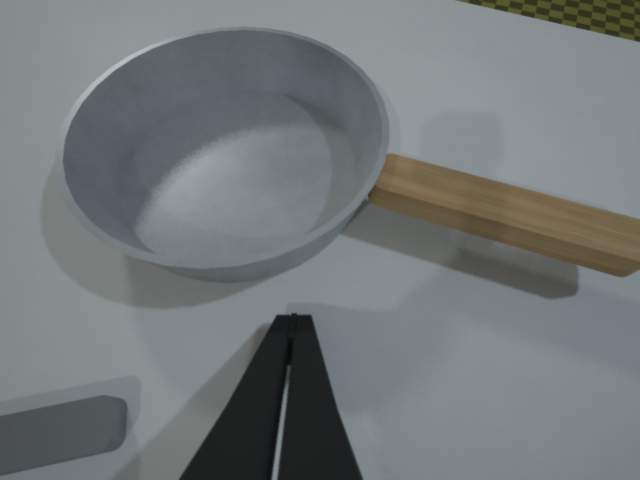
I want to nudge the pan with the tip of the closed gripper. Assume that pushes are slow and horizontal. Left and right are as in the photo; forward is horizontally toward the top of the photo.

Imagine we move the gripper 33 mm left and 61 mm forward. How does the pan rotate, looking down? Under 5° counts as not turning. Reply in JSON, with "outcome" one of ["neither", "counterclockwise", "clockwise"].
{"outcome": "clockwise"}
